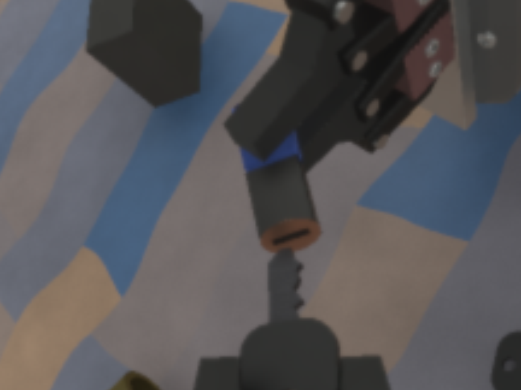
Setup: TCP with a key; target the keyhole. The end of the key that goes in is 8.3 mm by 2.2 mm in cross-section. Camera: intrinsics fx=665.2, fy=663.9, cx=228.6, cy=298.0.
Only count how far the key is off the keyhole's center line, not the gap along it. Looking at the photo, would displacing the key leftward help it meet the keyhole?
No
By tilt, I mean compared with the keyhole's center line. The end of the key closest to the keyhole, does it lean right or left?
It leans right.
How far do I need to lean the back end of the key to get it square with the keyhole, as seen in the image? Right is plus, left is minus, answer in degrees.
11°
